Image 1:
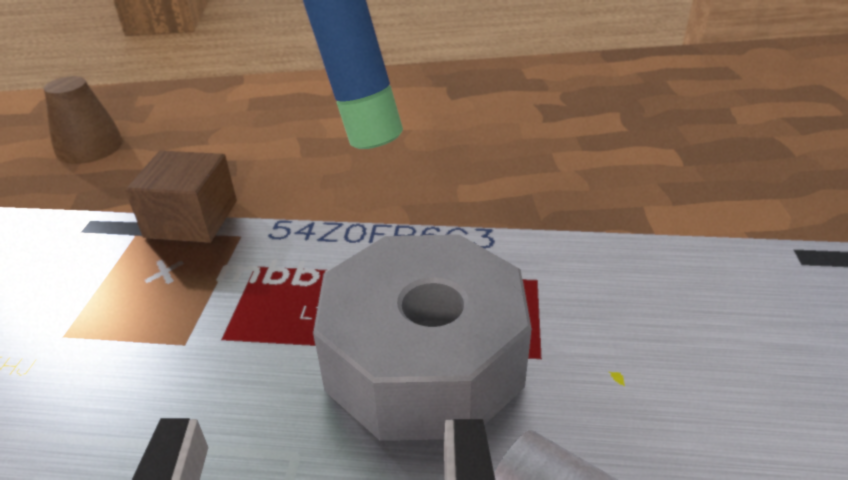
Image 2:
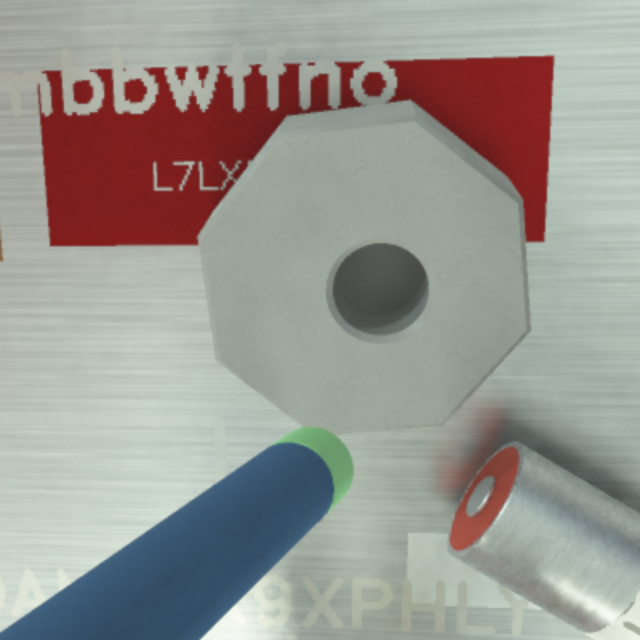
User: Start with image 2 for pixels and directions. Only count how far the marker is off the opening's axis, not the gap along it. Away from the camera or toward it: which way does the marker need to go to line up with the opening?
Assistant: toward
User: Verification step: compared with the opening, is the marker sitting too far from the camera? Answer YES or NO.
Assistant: YES
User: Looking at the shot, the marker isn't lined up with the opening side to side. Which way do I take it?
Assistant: Right
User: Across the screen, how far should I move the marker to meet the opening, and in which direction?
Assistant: 12 mm to the right
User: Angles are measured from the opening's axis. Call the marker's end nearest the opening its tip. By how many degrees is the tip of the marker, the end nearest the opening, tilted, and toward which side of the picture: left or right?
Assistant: 14° to the right
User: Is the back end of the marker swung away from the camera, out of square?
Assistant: No
